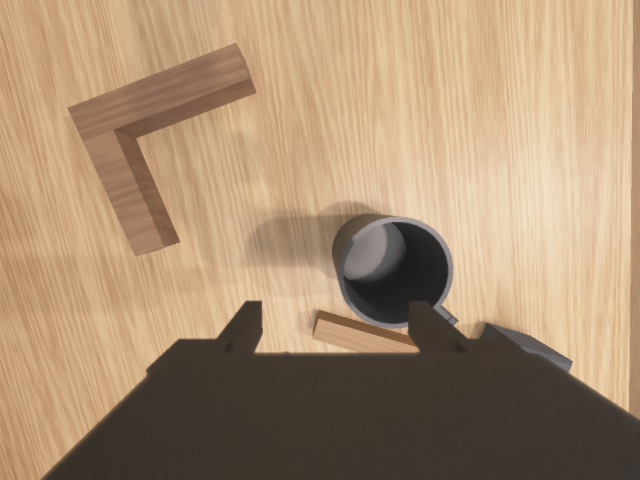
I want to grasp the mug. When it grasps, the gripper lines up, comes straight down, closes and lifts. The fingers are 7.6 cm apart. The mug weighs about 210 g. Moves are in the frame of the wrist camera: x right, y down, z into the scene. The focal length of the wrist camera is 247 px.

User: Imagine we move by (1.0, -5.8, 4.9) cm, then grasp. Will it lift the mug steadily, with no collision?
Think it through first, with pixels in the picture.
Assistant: Open fingertips: (292, 214) and (398, 215)
Their height above the table: 7.1 cm
Way in: a finger hits the mug at (410, 217).
Answer: No

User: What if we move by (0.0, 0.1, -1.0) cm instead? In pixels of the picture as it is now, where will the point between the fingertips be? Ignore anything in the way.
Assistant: (336, 324)

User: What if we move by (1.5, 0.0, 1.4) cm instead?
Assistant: (359, 309)

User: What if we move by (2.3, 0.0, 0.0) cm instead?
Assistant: (380, 316)

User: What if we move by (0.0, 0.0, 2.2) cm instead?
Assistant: (333, 305)

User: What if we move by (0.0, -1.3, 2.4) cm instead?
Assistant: (333, 284)

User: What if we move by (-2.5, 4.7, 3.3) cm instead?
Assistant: (294, 372)

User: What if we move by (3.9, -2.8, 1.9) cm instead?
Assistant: (398, 260)

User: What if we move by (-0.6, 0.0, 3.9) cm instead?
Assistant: (323, 299)
